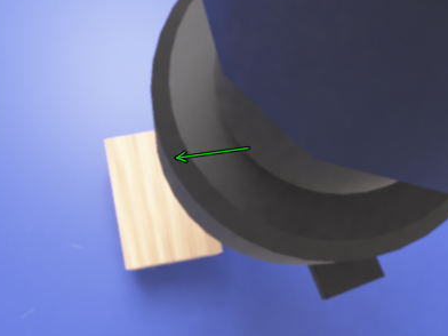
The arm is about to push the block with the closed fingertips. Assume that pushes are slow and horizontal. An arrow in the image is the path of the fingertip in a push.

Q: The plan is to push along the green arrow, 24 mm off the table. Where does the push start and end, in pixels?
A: From [248, 148] to [176, 157]

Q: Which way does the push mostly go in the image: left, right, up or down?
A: left

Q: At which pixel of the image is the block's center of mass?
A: [162, 200]

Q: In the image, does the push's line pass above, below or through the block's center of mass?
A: Above it

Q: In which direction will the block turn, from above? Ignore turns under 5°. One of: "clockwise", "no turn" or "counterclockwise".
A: counterclockwise
